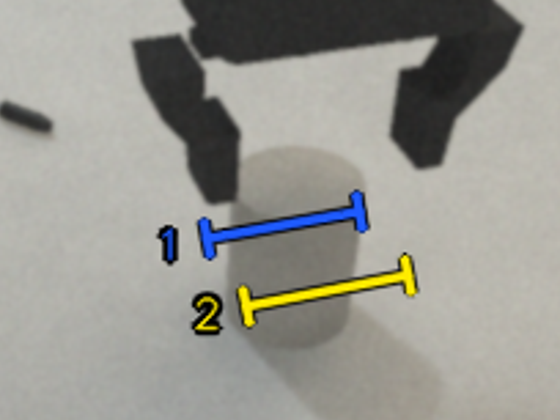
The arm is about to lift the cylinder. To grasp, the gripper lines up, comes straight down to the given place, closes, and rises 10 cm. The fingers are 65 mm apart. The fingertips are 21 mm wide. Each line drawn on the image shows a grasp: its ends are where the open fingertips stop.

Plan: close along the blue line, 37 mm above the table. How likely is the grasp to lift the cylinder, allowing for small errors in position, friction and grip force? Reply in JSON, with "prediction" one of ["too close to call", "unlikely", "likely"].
{"prediction": "likely"}
